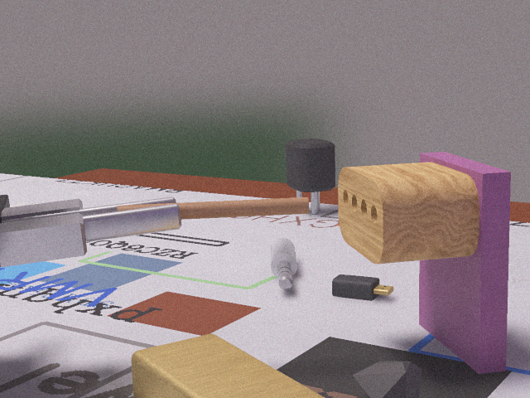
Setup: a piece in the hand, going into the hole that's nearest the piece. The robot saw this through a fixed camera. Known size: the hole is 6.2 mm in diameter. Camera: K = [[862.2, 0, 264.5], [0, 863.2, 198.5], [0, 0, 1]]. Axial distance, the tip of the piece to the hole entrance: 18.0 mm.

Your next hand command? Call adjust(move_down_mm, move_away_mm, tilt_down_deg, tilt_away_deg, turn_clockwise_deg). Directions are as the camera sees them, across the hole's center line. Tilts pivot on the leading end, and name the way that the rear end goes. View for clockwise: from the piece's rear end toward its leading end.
adjust(0.2, 2.8, 1, -7, 0)
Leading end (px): (307, 205)
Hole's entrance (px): (354, 202)
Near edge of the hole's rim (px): (357, 202)
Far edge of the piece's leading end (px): (306, 205)
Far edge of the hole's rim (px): (351, 203)
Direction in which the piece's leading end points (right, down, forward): [1.00, -0.04, 0.08]
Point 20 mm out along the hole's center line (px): (300, 206)
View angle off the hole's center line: 72 degrees
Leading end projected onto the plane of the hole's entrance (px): (356, 202)
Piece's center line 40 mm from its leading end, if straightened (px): (194, 213)
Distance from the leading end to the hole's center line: 2.9 mm
